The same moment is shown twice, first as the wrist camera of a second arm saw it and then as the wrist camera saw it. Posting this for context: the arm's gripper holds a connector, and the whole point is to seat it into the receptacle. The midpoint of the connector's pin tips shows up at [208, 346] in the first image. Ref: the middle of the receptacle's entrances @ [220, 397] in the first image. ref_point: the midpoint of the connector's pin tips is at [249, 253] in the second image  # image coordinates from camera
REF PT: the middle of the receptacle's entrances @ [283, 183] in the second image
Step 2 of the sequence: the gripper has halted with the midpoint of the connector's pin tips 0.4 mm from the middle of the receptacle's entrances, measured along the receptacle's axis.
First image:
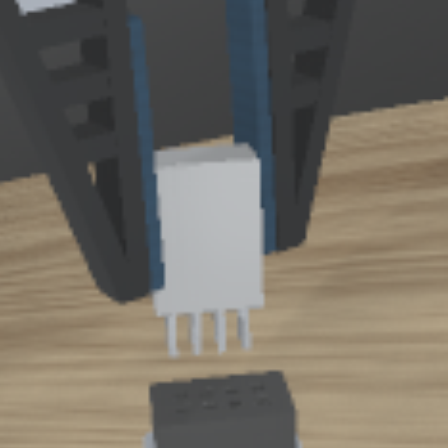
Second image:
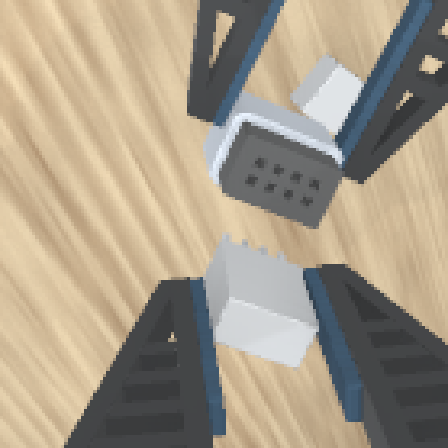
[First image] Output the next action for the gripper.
Shift the connector 1 mm right and 14 mm towards the camera. Then push it straight in.

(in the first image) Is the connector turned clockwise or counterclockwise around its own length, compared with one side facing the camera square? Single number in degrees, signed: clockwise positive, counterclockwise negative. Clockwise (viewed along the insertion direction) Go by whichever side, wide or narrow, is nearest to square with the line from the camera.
-7

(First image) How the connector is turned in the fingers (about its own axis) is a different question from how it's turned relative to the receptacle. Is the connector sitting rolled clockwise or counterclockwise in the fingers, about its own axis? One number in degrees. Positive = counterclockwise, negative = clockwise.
-26

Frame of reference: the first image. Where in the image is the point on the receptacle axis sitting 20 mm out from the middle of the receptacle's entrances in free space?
[212, 259]

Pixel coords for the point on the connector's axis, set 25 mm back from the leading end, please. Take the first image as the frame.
[200, 180]

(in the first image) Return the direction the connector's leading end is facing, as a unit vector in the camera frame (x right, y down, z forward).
[0.08, 0.84, 0.53]

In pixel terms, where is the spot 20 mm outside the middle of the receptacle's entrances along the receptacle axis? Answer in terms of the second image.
[302, 228]

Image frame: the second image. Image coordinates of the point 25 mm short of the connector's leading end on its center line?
[262, 323]

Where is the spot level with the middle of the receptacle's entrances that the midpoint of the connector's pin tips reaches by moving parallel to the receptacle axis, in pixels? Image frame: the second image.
[249, 253]

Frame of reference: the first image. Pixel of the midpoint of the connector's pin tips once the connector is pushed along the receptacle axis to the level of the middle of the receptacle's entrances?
[208, 348]
